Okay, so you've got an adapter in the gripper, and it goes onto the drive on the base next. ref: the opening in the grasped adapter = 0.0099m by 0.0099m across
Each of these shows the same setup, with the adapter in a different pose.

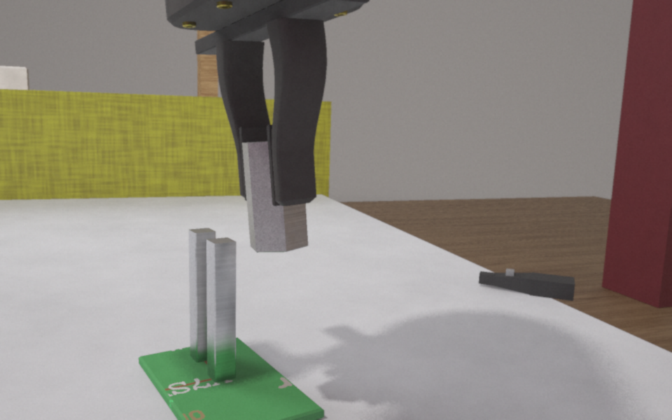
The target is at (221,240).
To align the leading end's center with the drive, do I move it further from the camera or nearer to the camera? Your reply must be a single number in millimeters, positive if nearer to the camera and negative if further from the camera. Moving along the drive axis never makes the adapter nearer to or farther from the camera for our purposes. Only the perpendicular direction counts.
-20.8
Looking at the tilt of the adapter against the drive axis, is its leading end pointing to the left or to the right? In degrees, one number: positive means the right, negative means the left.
5
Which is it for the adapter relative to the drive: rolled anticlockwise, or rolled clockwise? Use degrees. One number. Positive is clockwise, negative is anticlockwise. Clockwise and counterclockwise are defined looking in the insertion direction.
-16
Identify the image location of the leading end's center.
(279,246)
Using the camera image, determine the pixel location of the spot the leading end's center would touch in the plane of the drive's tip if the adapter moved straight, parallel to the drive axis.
(279,252)

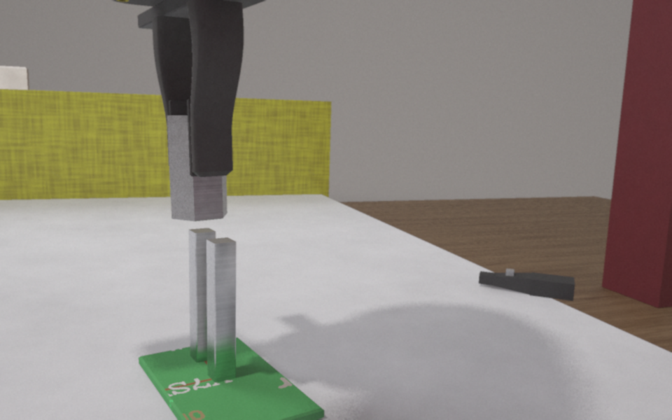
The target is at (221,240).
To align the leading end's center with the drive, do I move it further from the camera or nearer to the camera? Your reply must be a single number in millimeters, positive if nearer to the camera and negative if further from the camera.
-2.5
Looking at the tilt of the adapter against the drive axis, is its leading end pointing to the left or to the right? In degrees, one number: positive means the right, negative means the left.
2
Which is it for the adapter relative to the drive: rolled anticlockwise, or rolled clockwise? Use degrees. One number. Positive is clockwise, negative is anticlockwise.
0
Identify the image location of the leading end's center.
(200,216)
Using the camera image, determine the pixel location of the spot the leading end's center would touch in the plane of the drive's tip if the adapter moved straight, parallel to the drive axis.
(200,242)

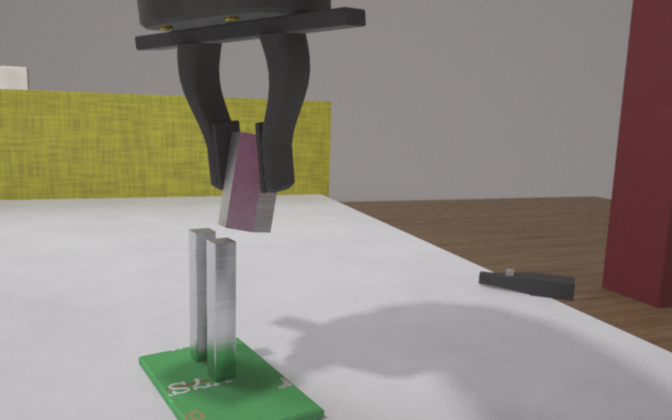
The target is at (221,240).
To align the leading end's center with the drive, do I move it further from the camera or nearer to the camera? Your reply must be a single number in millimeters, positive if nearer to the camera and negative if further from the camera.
9.2
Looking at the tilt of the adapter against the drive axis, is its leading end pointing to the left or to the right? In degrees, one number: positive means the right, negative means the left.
-9
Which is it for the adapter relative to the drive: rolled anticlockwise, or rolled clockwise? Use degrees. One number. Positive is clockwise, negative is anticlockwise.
-24
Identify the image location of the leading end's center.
(244,228)
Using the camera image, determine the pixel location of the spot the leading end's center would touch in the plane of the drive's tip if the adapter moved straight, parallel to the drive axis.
(244,235)

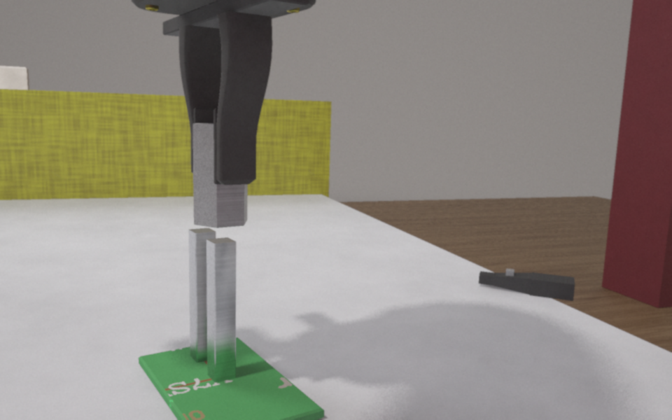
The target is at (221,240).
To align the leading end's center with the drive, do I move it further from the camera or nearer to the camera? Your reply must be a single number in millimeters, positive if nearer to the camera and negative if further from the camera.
0.0
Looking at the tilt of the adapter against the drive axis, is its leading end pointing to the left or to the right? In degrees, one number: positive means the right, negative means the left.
0
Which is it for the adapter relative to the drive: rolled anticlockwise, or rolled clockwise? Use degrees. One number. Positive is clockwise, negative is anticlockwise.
0
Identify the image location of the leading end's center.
(221,222)
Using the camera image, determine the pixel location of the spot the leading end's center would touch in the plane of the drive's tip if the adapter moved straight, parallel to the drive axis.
(221,240)

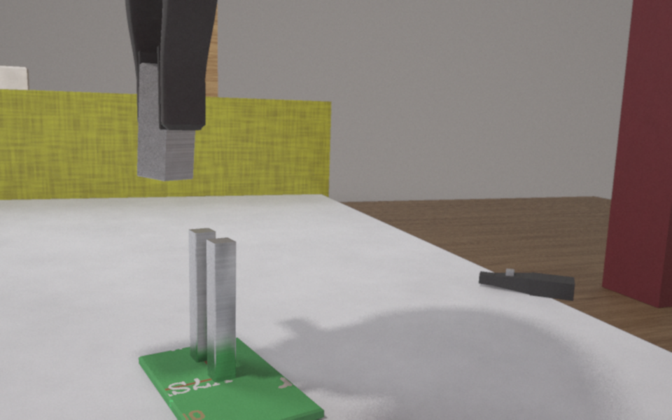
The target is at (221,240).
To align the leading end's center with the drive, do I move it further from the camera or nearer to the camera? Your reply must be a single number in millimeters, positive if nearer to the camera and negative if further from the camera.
-7.4
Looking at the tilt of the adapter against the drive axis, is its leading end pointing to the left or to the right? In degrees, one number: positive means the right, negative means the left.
-3
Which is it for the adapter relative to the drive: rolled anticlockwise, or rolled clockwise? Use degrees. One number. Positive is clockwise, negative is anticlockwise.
-11
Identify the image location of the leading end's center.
(165,173)
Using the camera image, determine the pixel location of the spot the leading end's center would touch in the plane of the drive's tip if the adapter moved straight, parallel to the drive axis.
(167,245)

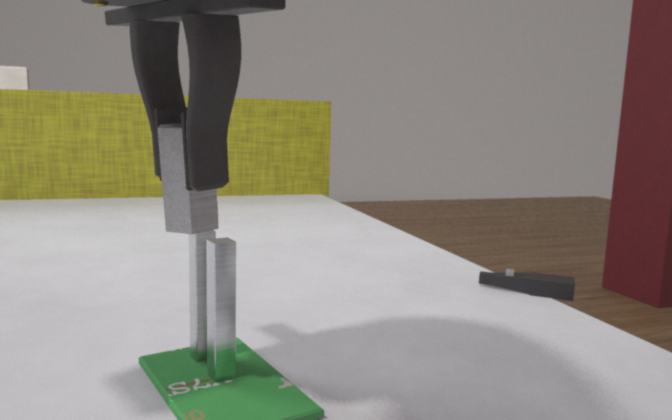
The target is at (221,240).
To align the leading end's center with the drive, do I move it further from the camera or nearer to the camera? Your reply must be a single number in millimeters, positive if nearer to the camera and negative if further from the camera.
-4.1
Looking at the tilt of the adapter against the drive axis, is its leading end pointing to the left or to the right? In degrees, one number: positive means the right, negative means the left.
3
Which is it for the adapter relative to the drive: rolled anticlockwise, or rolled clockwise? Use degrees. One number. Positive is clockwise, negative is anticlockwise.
-9
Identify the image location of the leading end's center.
(193,226)
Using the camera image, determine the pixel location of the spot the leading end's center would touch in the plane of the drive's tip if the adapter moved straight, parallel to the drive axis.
(193,243)

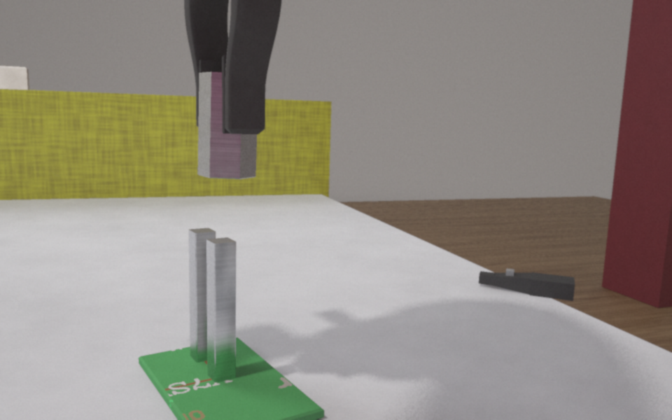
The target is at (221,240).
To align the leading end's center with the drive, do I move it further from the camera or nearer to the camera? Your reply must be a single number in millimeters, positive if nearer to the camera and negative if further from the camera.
-0.5
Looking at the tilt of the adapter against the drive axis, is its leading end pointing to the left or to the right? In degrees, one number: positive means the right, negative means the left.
-1
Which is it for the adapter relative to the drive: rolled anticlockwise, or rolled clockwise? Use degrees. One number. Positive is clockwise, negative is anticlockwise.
27
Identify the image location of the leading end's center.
(226,175)
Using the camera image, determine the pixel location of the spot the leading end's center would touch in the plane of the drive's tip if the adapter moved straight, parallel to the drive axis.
(227,240)

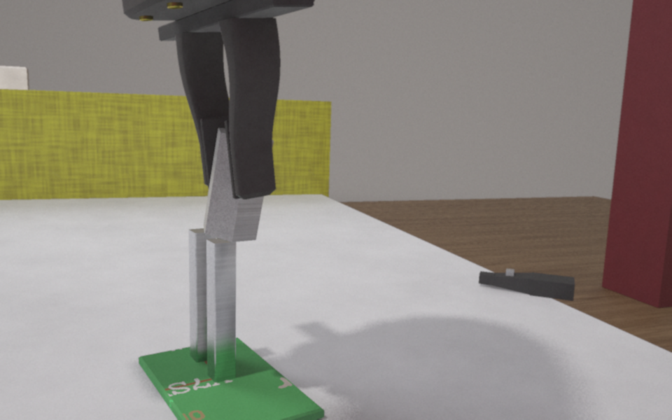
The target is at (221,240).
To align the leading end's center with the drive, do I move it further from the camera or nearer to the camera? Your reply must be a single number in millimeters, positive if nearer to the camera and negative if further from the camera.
-7.6
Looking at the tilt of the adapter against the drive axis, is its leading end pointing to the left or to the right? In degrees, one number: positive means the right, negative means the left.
-9
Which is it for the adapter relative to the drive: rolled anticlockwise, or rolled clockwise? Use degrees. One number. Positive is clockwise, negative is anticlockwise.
-13
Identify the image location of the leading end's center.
(229,233)
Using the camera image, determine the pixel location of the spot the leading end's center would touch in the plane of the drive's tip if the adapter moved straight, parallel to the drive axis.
(229,244)
